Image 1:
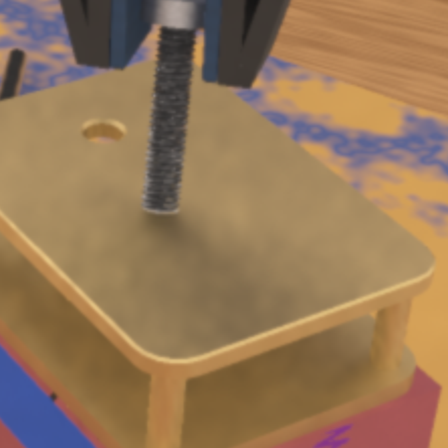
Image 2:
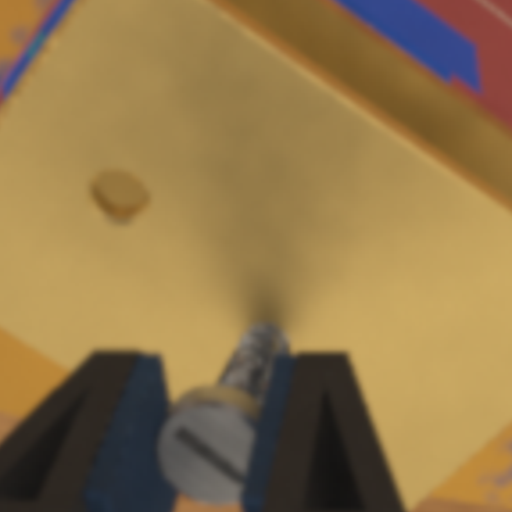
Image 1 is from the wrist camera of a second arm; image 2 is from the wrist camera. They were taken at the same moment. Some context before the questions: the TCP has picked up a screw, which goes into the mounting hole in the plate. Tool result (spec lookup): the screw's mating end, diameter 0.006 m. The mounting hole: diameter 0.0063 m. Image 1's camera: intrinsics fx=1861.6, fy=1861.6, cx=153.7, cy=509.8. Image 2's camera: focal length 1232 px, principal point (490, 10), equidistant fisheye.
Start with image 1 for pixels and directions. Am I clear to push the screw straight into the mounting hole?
No. Swing the screw's back end 19.5° toward the camera, pivoting on its tip. Move the screw 10 mm left and 23 mm away from the camera. Then guide it straight in.
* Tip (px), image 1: (159, 209)
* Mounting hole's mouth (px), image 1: (103, 130)
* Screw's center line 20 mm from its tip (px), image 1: (173, 76)
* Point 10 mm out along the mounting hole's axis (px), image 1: (106, 75)
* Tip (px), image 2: (266, 344)
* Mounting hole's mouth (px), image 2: (117, 198)
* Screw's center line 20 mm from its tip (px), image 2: (234, 407)
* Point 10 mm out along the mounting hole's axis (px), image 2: (99, 247)
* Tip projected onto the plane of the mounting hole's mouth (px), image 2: (267, 338)
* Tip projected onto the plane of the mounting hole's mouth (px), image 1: (159, 215)
